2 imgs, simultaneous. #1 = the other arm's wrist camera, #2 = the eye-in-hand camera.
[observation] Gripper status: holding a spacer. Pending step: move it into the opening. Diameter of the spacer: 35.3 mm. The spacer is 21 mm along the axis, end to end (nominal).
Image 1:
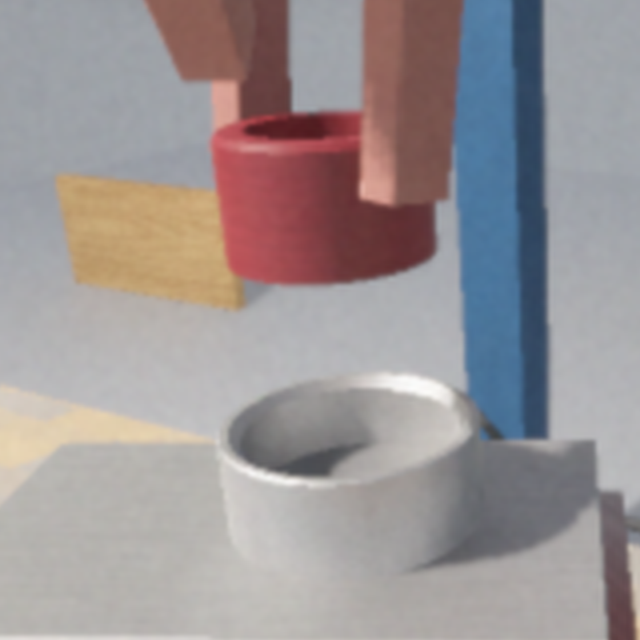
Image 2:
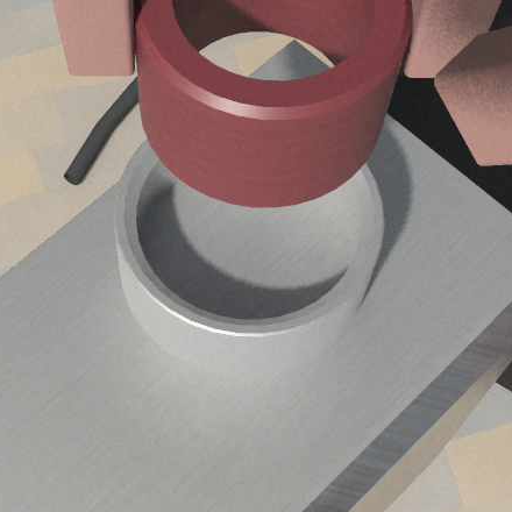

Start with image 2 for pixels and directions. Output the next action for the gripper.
It's lined up and straight, so guide it straight in.
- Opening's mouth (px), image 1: x=350, y=420
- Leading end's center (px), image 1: x=333, y=253
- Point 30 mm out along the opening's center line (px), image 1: x=335, y=260
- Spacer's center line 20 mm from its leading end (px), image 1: x=322, y=135
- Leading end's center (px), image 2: x=261, y=102
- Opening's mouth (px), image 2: x=249, y=211
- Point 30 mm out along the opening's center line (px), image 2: x=261, y=106
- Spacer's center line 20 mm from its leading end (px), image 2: x=272, y=5
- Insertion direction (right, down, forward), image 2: [-0.01, 0.39, 0.92]
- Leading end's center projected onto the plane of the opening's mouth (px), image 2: x=249, y=212
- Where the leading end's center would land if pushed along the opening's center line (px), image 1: x=349, y=421
